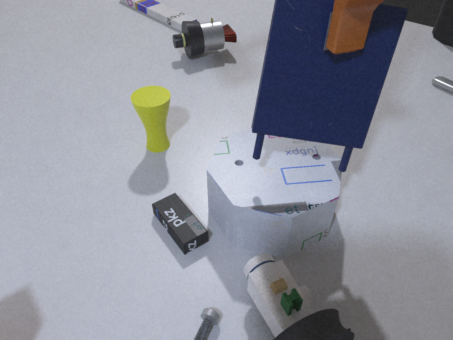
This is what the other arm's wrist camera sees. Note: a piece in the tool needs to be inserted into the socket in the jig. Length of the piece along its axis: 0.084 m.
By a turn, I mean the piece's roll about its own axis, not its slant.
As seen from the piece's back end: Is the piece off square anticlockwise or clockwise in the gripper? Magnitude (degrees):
24° clockwise
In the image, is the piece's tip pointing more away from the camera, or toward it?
away
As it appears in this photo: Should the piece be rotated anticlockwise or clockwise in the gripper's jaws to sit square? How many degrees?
24° anticlockwise
